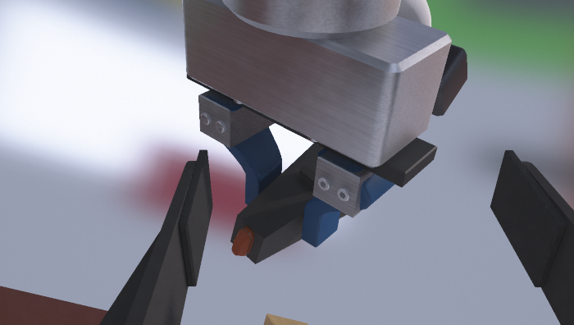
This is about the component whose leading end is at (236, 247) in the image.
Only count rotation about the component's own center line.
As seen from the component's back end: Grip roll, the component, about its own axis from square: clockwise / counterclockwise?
Counterclockwise
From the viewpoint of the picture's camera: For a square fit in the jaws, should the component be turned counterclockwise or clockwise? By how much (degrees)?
13° counterclockwise
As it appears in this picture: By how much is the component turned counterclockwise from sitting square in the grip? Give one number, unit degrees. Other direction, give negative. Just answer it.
-13
